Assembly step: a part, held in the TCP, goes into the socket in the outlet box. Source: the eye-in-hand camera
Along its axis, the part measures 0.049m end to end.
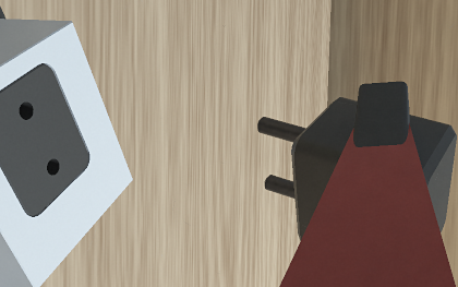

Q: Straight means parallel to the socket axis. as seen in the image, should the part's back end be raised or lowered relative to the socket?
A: it should be raised.

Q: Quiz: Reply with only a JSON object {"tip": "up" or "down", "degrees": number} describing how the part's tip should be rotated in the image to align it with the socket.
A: {"tip": "down", "degrees": 12}

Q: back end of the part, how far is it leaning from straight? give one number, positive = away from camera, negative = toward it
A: -8°

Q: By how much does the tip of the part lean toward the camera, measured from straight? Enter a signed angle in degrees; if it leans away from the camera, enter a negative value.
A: -8°
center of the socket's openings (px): (40, 139)
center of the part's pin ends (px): (264, 154)
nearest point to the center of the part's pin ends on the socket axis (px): (264, 154)
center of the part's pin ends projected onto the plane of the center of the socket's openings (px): (40, 139)
